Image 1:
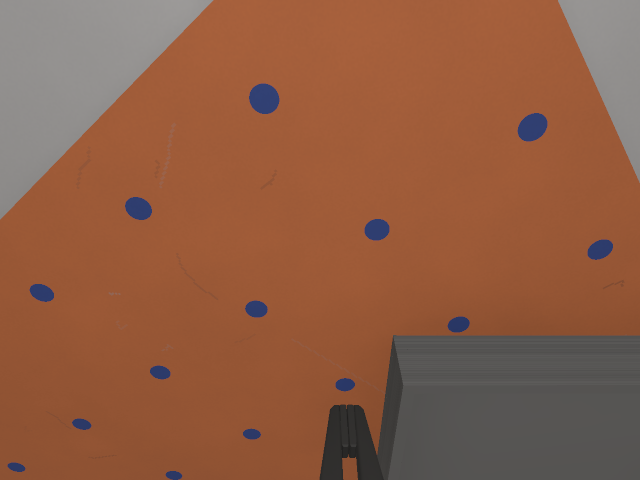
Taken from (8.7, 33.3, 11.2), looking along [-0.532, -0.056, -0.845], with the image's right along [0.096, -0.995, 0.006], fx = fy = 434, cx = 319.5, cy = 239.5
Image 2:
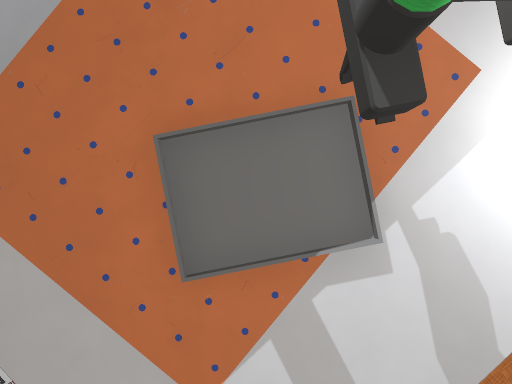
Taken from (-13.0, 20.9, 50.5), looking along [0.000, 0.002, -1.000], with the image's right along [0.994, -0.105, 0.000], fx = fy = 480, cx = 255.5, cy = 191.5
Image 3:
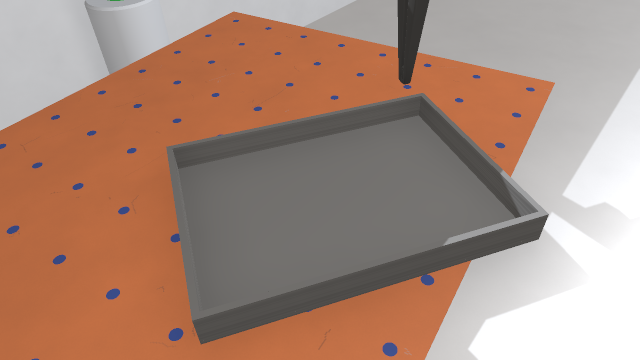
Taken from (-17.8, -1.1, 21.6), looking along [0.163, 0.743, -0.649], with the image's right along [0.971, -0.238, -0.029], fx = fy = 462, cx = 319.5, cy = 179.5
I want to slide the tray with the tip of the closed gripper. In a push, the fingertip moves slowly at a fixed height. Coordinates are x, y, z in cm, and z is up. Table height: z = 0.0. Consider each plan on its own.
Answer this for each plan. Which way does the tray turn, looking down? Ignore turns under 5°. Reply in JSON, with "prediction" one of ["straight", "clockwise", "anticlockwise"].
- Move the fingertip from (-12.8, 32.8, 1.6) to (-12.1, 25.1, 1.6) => {"prediction": "straight"}
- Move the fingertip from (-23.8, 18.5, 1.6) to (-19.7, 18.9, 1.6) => {"prediction": "straight"}
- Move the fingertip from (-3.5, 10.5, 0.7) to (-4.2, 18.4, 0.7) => {"prediction": "anticlockwise"}
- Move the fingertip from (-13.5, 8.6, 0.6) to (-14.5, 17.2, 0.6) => {"prediction": "clockwise"}
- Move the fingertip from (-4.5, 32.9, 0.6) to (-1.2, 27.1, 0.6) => {"prediction": "clockwise"}
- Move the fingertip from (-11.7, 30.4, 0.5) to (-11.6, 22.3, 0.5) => {"prediction": "straight"}
